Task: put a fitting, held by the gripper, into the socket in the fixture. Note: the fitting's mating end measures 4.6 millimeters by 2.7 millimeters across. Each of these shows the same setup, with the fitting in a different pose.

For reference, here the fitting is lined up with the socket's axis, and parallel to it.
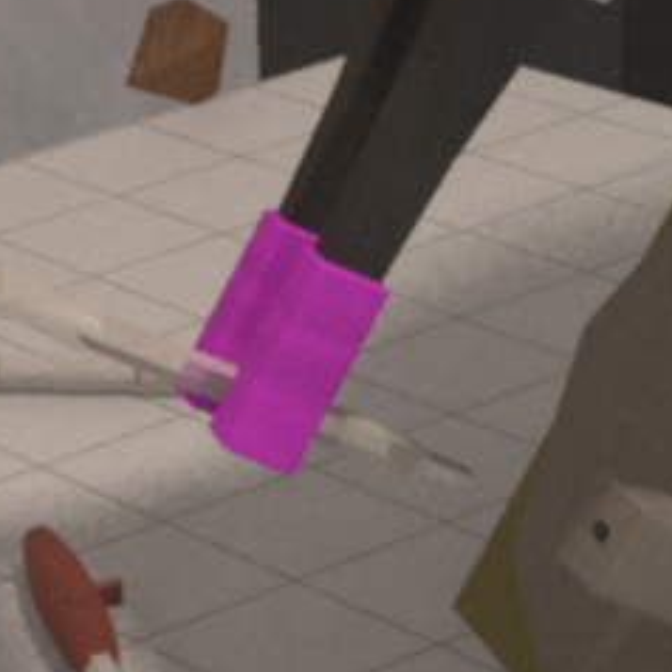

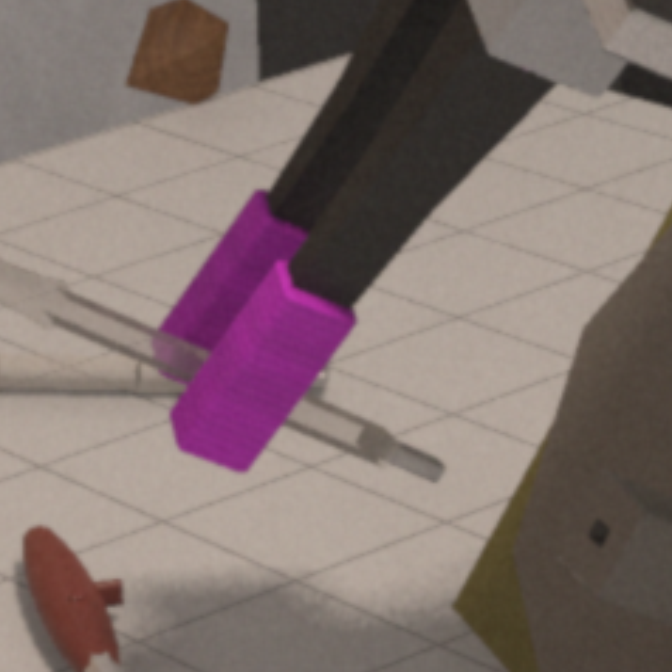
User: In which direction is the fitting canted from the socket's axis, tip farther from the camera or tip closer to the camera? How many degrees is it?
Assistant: closer, 1.7°
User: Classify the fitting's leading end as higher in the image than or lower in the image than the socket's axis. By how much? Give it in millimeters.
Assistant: lower, 0.4 mm
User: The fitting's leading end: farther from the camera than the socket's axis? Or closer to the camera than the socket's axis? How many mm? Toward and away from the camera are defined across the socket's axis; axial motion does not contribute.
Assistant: closer, 1.6 mm
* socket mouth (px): (599, 532)
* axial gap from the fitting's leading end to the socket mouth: 26.3 mm

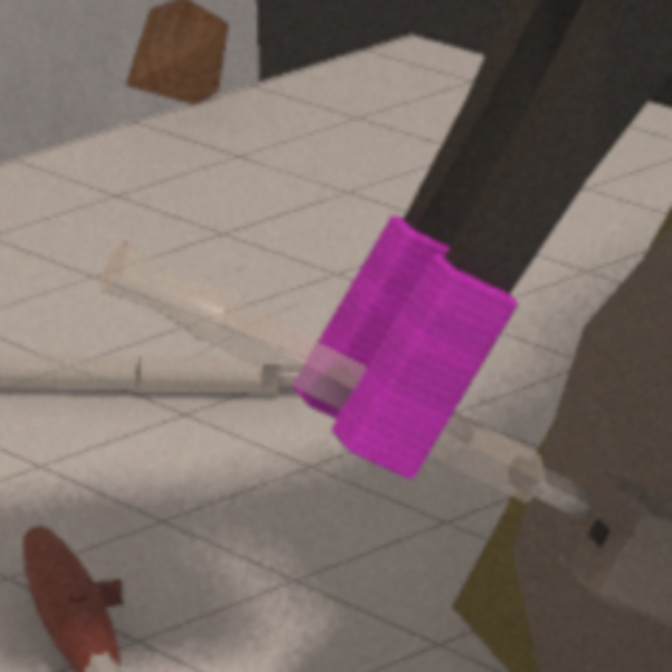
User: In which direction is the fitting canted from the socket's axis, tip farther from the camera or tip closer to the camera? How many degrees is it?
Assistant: closer, 6.3°
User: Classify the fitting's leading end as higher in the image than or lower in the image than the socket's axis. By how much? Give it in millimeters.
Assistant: higher, 2.7 mm
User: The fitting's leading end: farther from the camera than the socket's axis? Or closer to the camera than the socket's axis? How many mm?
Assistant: farther, 0.9 mm
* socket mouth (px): (599, 532)
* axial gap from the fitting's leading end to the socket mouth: 3.1 mm

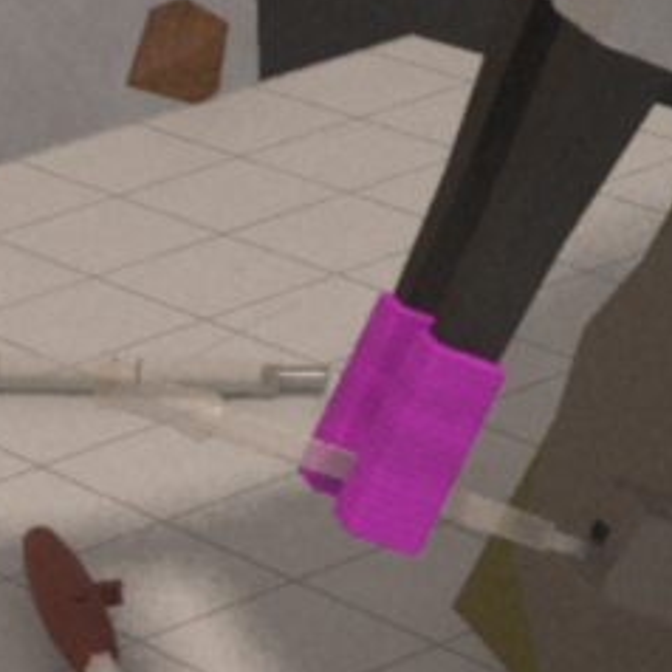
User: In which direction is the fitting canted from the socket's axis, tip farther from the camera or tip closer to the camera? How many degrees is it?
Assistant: closer, 2.1°
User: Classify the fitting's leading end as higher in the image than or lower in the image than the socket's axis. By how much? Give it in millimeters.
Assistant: lower, 2.7 mm
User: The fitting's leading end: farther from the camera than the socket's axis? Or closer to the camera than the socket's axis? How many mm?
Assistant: closer, 0.7 mm
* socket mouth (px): (599, 532)
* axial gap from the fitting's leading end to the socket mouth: 0.3 mm

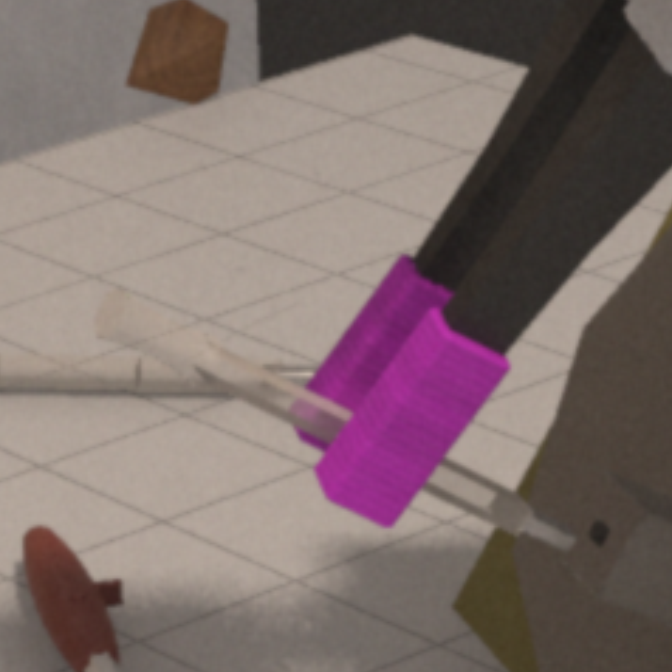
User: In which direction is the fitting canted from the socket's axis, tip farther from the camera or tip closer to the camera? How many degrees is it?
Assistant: farther, 0.3°
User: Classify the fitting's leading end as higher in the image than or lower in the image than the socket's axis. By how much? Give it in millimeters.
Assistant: lower, 2.4 mm
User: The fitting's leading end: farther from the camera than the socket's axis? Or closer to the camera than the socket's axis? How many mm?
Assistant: closer, 2.8 mm
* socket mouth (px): (599, 532)
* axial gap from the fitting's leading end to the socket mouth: 5.7 mm

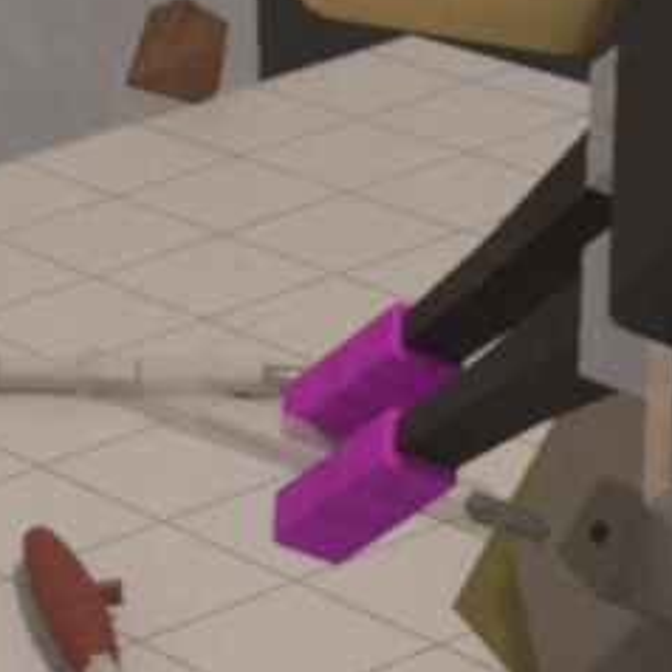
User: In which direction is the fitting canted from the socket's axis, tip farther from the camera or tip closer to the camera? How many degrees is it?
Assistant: farther, 7.0°
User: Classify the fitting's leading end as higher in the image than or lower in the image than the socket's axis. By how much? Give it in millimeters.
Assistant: lower, 2.5 mm
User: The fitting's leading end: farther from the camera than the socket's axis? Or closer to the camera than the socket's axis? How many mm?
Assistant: farther, 0.6 mm
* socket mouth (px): (599, 532)
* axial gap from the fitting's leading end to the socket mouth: 8.0 mm

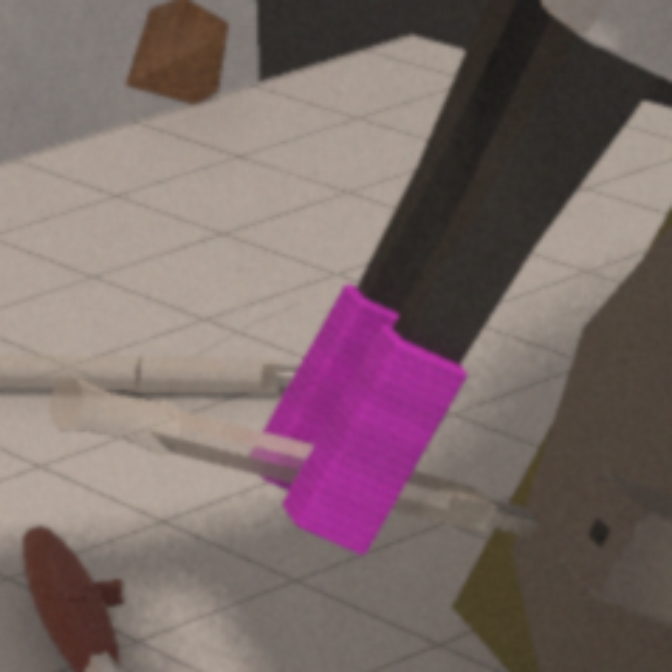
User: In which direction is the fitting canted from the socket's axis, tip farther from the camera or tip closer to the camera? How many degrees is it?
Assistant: farther, 8.2°
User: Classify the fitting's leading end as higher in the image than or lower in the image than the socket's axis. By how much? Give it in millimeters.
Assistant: lower, 2.3 mm
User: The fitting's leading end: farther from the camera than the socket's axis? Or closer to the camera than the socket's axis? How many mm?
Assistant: closer, 0.5 mm
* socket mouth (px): (599, 532)
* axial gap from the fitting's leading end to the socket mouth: 10.7 mm

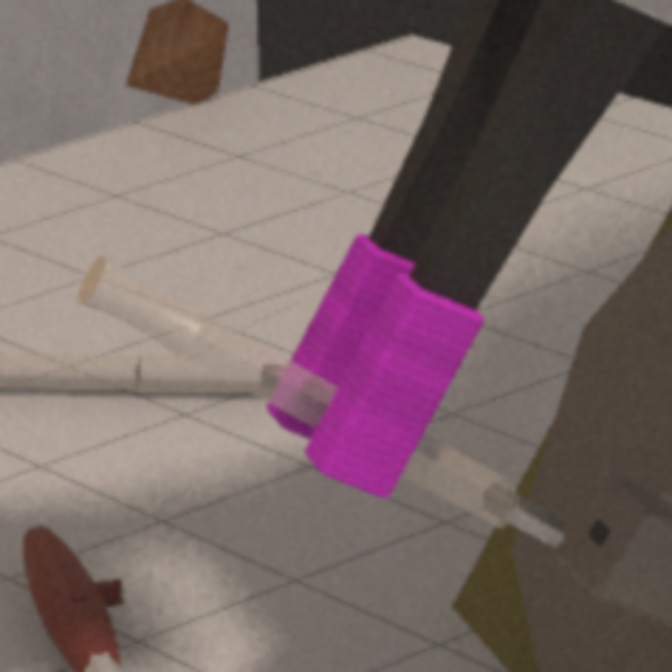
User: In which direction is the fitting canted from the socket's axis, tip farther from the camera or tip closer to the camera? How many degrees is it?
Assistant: closer, 7.8°
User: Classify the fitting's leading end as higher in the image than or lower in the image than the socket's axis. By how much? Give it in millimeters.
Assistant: lower, 2.1 mm
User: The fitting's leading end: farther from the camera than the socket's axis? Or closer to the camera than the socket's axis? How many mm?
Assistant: farther, 0.6 mm
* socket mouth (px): (599, 532)
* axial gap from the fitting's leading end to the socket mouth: 5.1 mm
